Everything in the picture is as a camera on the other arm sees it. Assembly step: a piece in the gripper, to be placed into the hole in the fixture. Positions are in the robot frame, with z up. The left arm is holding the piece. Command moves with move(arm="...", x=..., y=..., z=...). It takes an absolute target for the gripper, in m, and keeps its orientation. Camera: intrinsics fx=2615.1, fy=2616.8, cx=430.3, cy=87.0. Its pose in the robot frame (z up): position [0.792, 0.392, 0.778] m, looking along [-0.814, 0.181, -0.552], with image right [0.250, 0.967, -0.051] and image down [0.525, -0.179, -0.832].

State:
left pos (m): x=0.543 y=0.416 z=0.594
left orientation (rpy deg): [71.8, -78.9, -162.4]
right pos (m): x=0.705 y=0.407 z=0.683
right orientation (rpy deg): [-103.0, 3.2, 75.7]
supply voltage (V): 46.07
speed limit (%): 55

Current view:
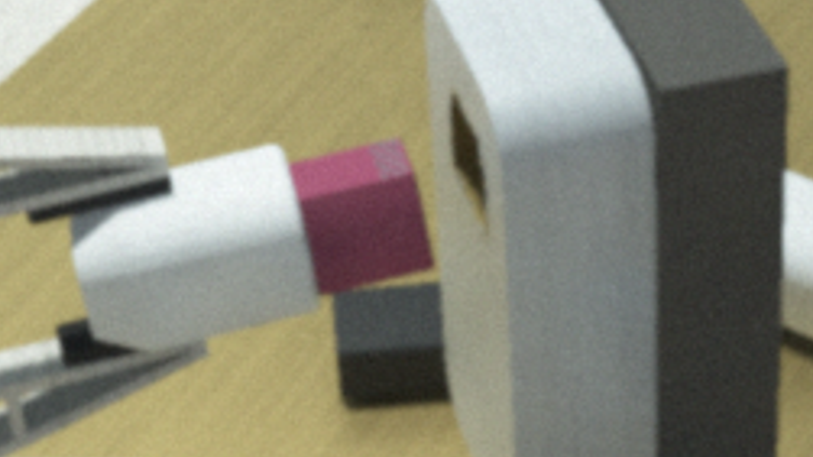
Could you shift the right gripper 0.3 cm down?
move(arm="right", x=0.705, y=0.407, z=0.680)
